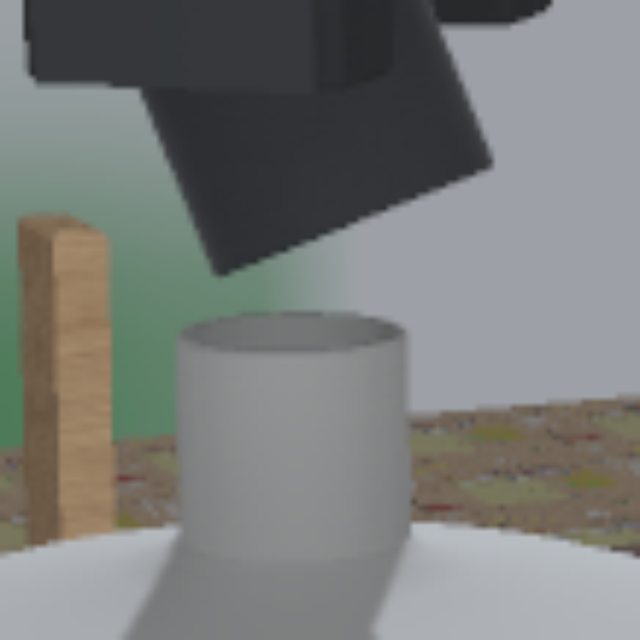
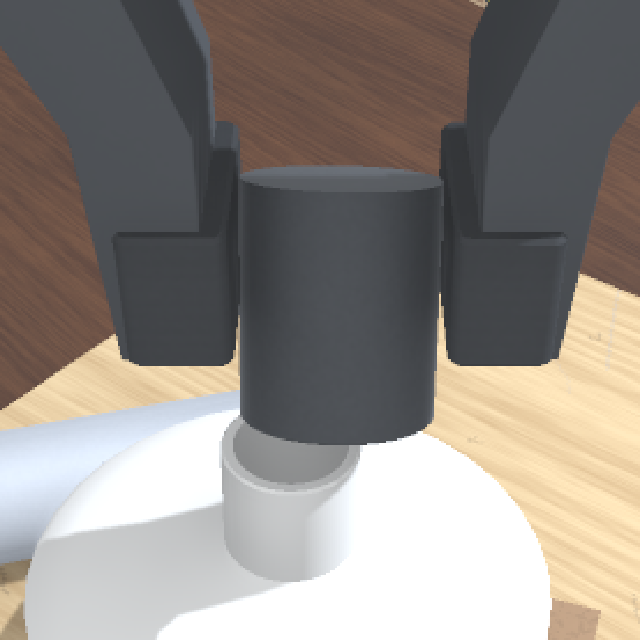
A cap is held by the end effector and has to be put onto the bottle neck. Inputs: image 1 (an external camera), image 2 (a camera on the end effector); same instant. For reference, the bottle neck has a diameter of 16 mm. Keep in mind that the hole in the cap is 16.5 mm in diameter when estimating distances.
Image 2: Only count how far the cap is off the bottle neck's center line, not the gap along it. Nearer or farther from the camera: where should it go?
farther
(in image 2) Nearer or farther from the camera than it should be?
nearer
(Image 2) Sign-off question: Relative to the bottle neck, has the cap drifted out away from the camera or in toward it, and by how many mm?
In toward the camera, 2.8 mm
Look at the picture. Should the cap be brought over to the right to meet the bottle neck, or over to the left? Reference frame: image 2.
left
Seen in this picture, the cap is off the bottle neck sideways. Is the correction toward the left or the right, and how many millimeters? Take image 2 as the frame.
Toward the left, 5.0 mm
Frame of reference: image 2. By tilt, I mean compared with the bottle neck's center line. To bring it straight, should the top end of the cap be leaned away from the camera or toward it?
Lean it 23 degrees toward the camera.
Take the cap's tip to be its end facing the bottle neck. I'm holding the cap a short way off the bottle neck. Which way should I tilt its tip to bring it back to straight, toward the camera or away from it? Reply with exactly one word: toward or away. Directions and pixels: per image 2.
away
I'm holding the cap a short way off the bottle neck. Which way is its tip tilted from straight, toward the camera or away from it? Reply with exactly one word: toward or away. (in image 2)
toward
